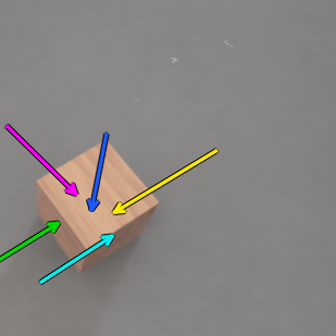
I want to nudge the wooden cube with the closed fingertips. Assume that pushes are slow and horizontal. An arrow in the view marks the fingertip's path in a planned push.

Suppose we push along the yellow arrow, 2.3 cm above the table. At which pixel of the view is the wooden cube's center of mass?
(92, 209)

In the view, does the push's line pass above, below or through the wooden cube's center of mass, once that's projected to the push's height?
Below it

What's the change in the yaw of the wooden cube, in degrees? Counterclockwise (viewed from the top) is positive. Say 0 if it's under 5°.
-14
